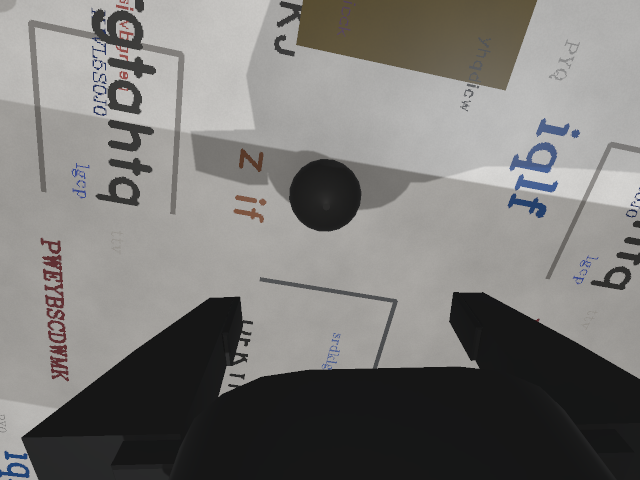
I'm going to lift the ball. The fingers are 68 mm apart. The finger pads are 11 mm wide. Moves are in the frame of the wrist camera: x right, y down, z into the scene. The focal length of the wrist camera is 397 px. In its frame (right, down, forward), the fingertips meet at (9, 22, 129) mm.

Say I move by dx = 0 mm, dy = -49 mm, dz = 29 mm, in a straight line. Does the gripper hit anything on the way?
No

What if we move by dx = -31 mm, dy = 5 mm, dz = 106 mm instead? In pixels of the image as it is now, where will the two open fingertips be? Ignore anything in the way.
(224, 288) and (339, 285)

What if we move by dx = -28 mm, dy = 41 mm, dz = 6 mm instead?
(162, 428) and (362, 423)

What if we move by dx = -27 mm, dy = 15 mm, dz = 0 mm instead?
(157, 355) and (366, 351)

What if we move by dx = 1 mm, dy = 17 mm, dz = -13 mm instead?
(238, 378) and (469, 373)

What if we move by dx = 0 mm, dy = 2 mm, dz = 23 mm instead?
(253, 305) and (430, 302)

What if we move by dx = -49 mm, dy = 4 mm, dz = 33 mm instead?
(138, 306) and (305, 303)

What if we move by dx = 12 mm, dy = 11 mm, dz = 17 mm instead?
(284, 332) and (468, 328)

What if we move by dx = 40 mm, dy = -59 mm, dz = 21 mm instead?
(358, 145) and (536, 143)
